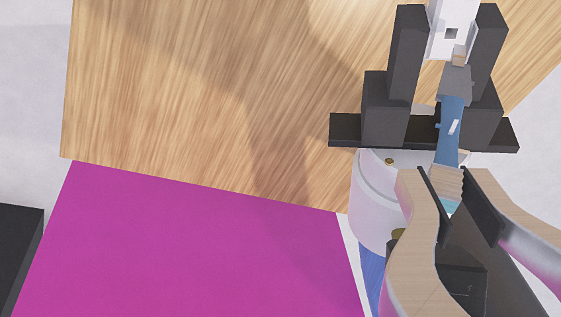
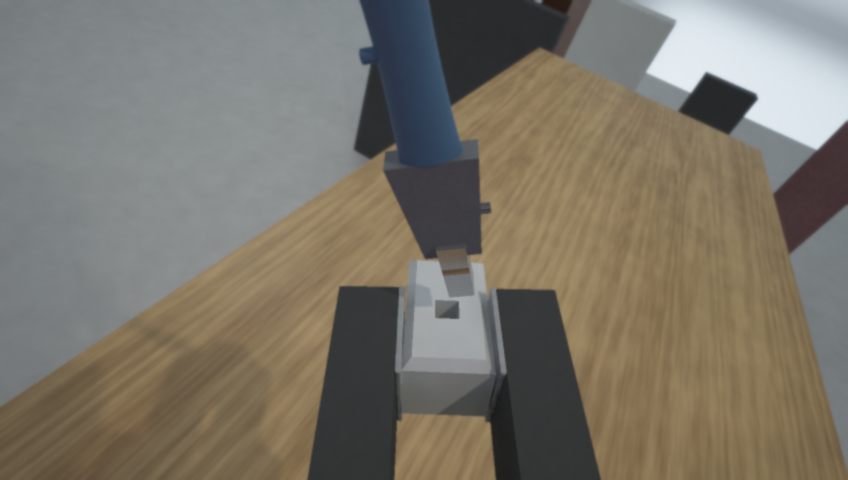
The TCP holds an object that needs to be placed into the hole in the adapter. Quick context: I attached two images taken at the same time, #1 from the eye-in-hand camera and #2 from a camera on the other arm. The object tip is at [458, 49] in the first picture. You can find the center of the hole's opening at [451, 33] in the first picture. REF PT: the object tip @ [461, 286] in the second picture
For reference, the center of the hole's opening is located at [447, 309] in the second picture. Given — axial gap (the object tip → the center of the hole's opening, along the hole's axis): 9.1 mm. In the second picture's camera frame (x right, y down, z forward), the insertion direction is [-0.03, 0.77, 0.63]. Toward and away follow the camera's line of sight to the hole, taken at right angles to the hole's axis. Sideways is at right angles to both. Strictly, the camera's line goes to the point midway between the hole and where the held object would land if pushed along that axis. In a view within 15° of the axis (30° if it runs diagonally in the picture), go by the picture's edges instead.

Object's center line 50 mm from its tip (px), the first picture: [448, 138]
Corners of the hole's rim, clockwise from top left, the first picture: [446, 28], [458, 28], [455, 39], [443, 38]
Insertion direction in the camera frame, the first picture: [0.13, -0.66, 0.74]
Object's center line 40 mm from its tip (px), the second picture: [415, 91]
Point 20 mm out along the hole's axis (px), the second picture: [454, 229]
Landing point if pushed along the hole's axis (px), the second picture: [457, 319]
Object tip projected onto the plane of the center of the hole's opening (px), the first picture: [454, 39]
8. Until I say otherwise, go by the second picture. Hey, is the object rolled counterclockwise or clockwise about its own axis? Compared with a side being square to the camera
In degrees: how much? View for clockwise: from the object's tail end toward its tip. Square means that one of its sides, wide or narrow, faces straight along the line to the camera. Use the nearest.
Clockwise, 10°
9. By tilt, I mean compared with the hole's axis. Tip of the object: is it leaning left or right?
Right.
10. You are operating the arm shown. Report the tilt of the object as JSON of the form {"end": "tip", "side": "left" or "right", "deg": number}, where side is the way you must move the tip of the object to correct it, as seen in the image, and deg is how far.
{"end": "tip", "side": "left", "deg": 11}
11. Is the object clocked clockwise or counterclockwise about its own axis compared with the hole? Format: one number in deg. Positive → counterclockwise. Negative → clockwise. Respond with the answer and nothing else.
-1
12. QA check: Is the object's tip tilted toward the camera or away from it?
The tip is tilted 13° away from the camera.
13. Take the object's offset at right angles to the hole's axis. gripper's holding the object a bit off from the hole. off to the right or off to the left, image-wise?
to the right
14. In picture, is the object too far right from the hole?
Yes
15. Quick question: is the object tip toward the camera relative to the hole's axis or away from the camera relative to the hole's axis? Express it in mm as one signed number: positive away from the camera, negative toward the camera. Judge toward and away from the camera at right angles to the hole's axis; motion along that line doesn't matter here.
-2.4
